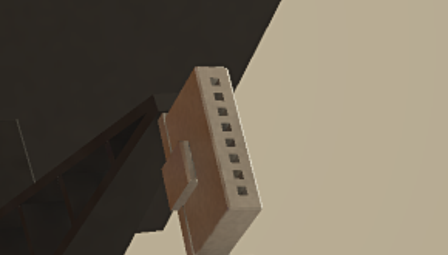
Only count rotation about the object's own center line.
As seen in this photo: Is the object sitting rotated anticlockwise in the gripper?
No
